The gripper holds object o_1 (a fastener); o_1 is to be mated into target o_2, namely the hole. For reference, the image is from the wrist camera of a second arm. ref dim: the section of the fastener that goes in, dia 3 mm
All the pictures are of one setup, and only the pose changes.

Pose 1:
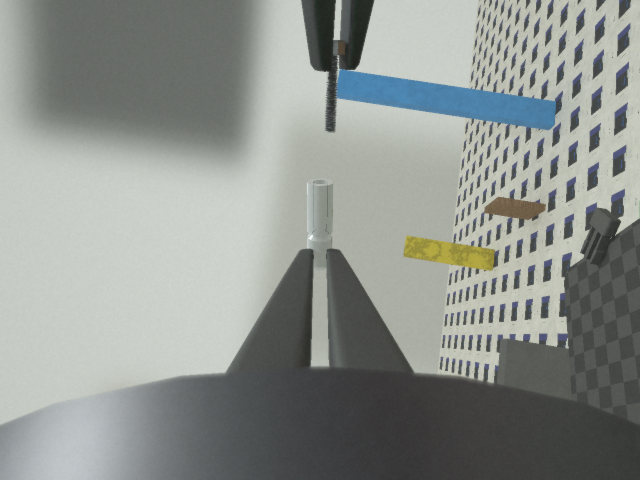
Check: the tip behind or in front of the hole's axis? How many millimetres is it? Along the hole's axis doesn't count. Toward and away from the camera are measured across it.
3 mm behind
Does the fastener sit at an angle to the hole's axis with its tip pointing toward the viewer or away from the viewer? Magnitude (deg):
1.8° toward
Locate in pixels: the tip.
(329, 131)
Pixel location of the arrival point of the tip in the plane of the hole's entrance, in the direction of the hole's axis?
(329, 179)

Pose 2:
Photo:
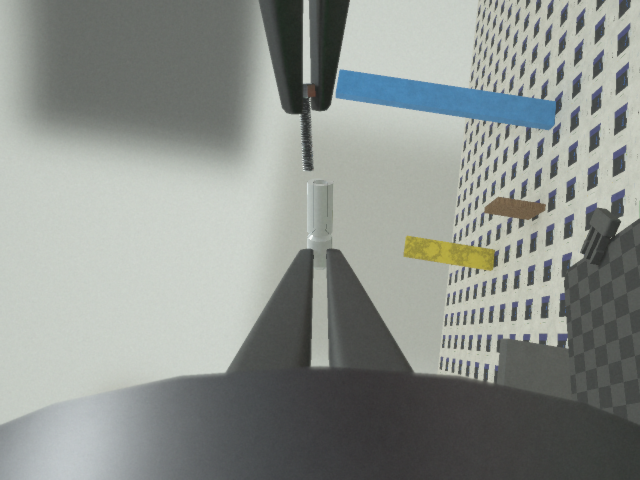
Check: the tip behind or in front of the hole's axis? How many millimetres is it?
1 mm behind
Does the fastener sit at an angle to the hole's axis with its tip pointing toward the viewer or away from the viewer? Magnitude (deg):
3.3° toward
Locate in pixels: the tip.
(308, 170)
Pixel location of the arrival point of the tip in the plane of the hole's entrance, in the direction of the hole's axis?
(308, 180)

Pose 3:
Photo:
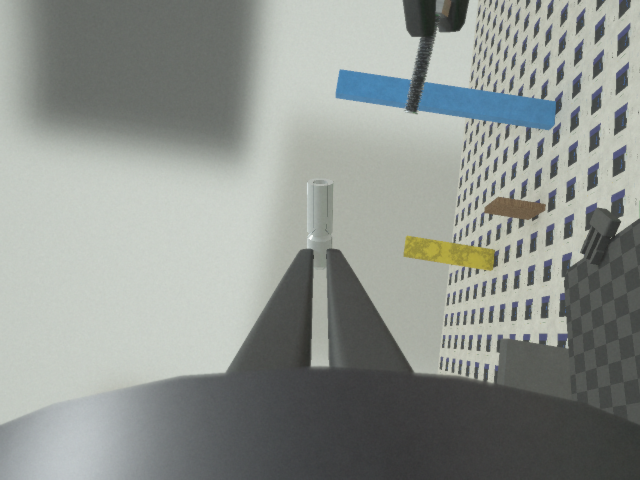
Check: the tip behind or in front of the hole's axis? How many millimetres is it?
19 mm in front
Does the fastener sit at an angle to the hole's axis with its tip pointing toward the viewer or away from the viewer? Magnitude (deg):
9.9° toward
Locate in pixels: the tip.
(410, 113)
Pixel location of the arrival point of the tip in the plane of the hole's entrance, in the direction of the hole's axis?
(402, 210)

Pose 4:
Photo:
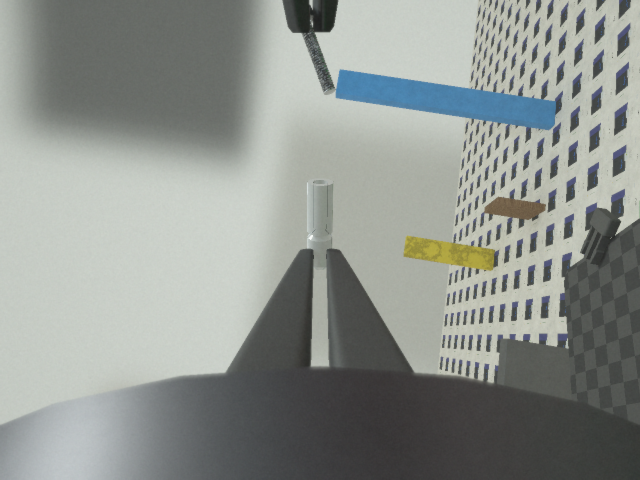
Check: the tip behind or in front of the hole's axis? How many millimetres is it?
3 mm in front
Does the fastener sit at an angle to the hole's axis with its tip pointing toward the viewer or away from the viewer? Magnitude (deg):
27.8° toward
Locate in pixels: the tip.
(329, 92)
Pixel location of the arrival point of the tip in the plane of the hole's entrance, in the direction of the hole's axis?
(328, 185)

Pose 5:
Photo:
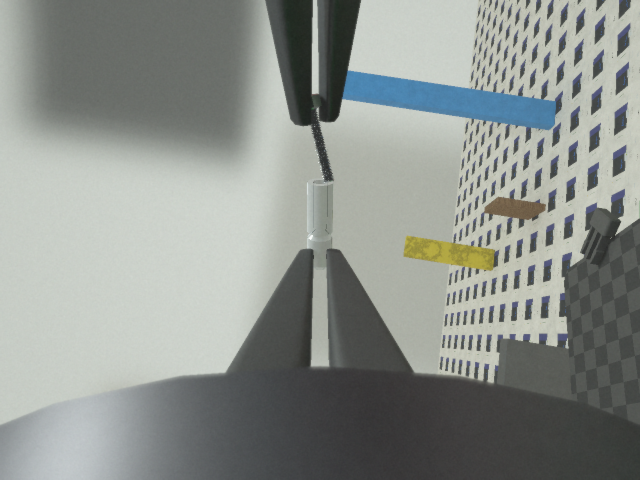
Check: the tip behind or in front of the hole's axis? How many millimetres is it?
3 mm in front
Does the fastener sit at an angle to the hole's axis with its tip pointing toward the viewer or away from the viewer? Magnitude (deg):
11.8° toward
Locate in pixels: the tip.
(329, 181)
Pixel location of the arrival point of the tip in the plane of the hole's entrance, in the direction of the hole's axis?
(329, 185)

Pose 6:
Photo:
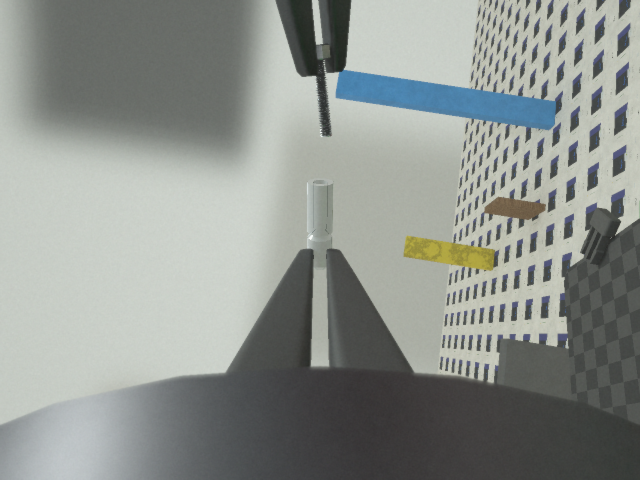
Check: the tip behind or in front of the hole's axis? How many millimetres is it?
1 mm behind
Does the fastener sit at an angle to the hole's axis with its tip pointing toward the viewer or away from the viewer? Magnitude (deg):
2.1° toward
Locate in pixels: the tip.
(326, 136)
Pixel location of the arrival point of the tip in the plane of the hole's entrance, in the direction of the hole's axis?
(326, 180)

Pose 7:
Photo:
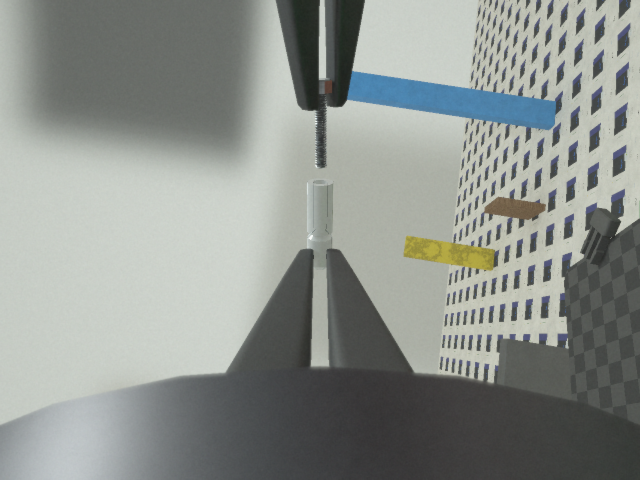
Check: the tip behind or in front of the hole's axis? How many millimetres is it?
0 mm
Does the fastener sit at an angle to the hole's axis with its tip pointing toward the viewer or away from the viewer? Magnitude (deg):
0.1° away
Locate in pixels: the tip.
(321, 166)
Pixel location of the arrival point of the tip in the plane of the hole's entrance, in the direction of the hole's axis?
(321, 181)
